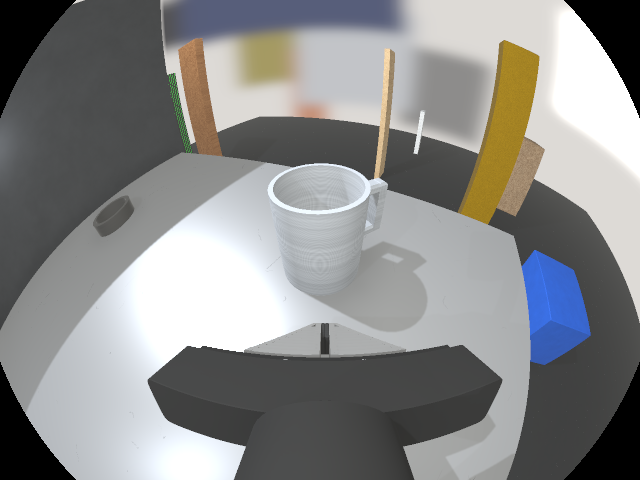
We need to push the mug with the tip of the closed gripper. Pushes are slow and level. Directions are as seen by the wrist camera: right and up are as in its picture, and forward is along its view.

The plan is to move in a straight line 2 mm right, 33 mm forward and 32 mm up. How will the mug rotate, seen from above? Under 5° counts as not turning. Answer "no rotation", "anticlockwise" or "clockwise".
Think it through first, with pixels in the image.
The push goes from (325, 331) to (326, 277).
In the image, it goes mostly up.
The center of mass is at (327, 232). Projected to the push's height, it's at (327, 251).
The push's line passes through the center of mass.
Pushing up, through the center of mass, slides it with almost no turn.
Answer: no rotation

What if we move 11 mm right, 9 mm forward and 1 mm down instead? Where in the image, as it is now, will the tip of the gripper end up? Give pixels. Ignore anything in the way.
(340, 327)

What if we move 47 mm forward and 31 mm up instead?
(323, 275)
